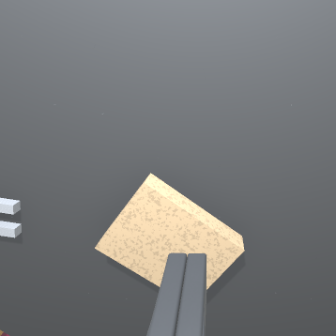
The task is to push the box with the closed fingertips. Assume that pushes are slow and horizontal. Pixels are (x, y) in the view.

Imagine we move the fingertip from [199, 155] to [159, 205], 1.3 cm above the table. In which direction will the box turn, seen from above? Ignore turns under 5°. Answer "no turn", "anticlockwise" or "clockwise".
anticlockwise
